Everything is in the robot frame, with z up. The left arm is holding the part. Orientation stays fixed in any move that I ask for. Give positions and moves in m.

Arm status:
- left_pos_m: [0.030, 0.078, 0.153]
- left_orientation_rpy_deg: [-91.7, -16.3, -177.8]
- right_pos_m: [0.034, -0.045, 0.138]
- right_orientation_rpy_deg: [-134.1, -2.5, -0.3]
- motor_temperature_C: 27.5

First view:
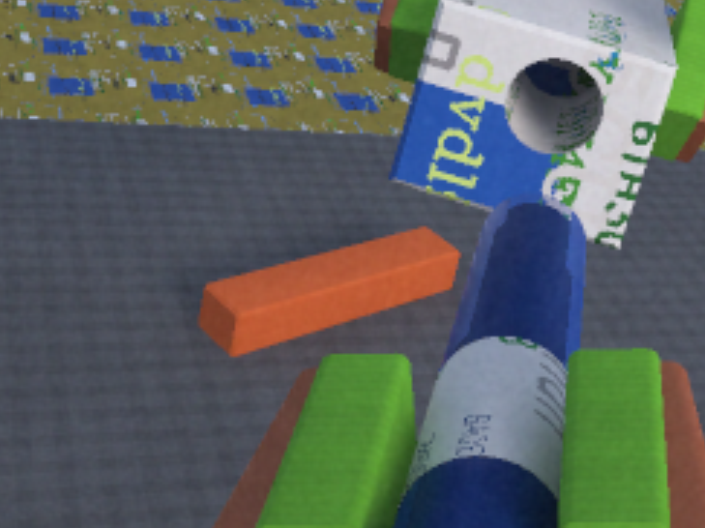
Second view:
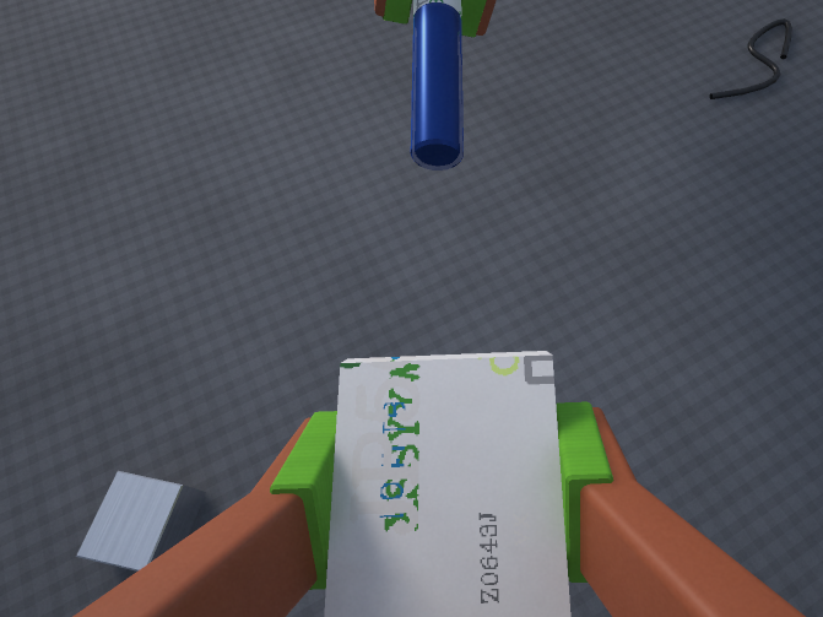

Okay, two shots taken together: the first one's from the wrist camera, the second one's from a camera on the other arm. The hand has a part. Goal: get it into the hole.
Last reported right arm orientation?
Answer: [-134.1, -2.5, -0.3]
